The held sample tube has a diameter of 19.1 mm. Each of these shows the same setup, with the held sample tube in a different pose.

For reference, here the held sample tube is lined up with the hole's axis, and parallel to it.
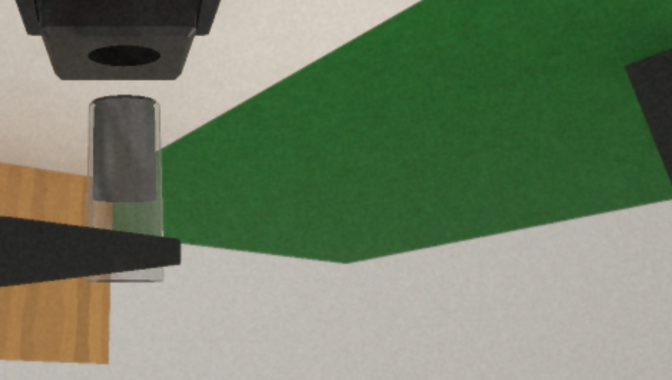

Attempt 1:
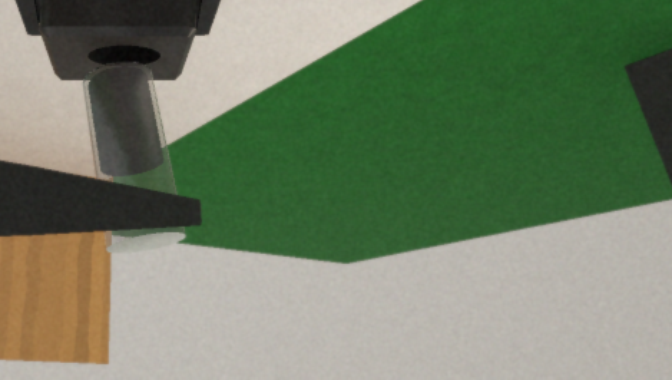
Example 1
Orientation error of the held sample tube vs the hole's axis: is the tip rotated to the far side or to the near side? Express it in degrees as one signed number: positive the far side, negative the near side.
10
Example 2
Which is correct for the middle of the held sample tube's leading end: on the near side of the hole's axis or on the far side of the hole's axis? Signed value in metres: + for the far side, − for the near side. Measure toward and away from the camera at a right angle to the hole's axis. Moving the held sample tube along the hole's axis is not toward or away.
0.001

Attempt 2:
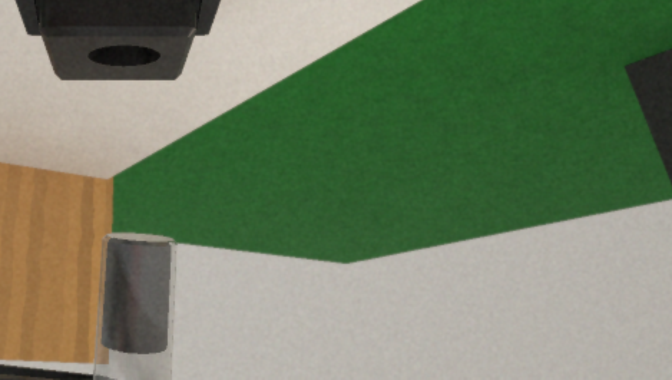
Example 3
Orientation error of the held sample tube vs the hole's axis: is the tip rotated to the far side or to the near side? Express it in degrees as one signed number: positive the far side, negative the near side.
-7
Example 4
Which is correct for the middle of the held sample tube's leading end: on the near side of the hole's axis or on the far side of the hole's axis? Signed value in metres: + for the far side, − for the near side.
0.003

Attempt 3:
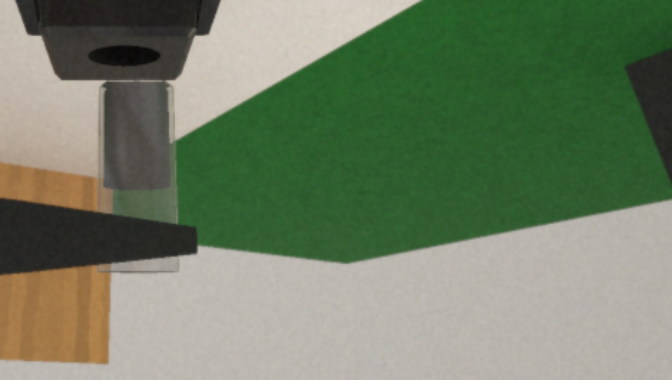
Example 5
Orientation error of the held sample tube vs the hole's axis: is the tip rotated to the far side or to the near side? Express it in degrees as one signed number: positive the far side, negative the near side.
0
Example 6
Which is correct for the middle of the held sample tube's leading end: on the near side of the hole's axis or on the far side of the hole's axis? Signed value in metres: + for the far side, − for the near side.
-0.009

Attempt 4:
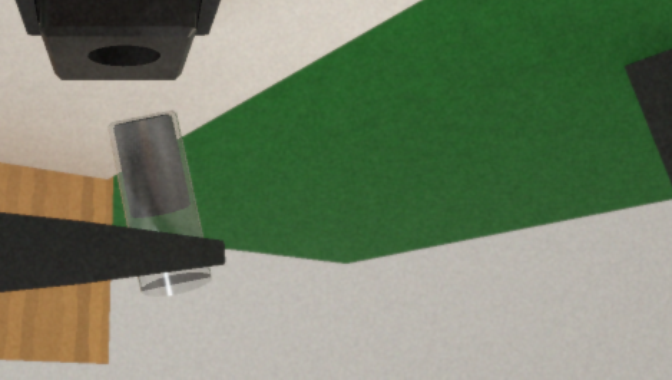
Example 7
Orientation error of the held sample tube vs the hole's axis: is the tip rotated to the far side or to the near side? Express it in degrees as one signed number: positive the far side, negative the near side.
-12
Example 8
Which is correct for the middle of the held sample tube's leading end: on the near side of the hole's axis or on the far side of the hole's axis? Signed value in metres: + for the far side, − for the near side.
0.004

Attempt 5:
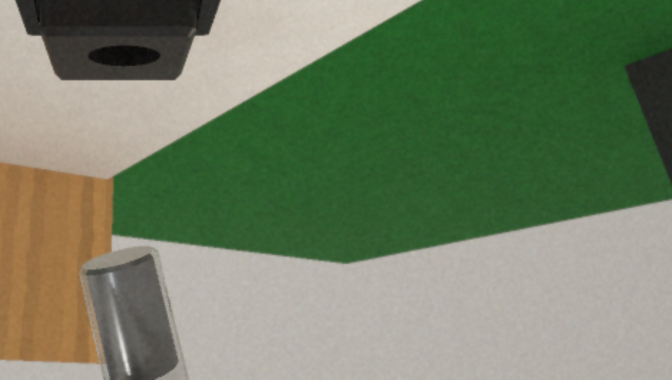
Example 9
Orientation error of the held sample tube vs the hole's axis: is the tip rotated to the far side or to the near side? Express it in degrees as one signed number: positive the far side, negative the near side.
-11
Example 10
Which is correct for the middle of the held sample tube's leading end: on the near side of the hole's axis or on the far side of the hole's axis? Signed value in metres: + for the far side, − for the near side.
-0.008

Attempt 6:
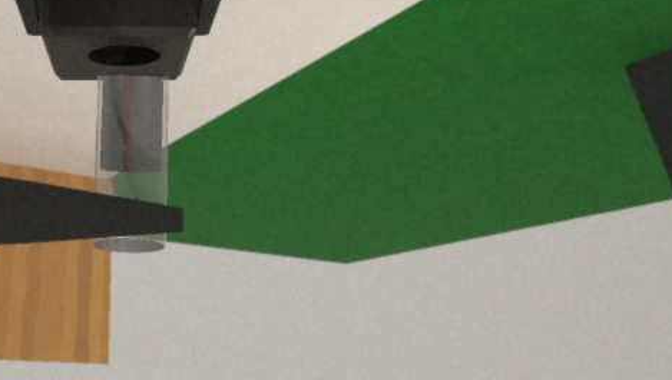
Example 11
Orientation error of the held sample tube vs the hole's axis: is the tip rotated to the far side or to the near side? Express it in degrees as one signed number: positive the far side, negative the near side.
-11
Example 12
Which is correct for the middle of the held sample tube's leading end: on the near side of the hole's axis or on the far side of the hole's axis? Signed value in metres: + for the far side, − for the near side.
-0.001
